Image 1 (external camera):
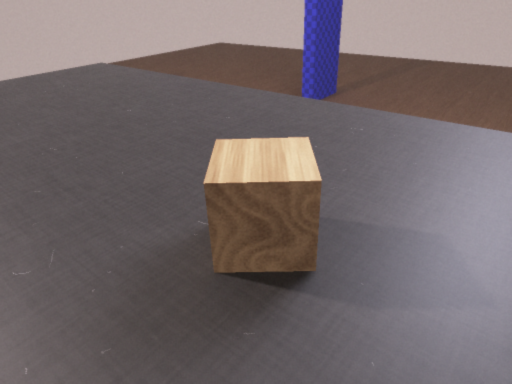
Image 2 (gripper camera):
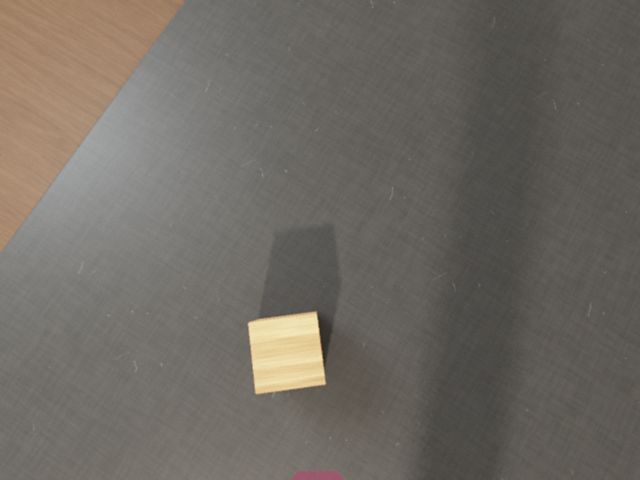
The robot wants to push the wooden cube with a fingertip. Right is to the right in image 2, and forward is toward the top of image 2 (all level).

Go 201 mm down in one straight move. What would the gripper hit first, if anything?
The wooden cube
